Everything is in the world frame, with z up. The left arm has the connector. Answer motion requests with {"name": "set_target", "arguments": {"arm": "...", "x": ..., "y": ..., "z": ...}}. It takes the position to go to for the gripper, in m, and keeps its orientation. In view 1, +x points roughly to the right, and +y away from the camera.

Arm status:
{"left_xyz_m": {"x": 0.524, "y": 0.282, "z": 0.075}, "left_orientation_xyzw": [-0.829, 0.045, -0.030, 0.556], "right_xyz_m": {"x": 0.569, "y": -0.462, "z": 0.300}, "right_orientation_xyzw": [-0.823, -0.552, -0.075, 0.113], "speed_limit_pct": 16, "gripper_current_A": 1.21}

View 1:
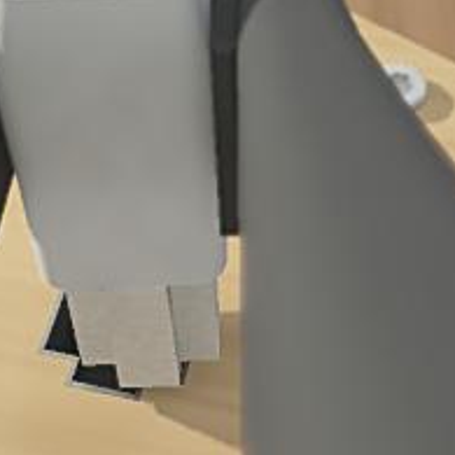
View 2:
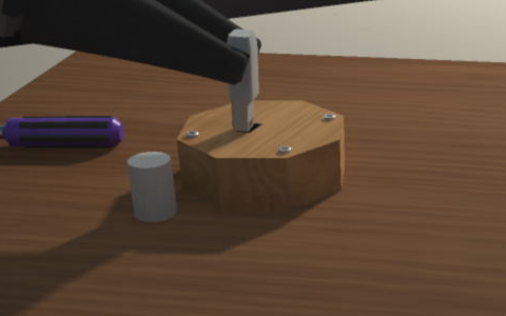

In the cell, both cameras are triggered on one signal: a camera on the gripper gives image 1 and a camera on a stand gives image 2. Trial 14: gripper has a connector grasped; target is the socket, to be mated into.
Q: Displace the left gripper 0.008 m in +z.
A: {"name": "set_target", "arguments": {"arm": "left", "x": 0.524, "y": 0.282, "z": 0.083}}
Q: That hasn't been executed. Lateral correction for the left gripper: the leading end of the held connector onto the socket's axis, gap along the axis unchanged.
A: {"name": "set_target", "arguments": {"arm": "left", "x": 0.521, "y": 0.283, "z": 0.075}}
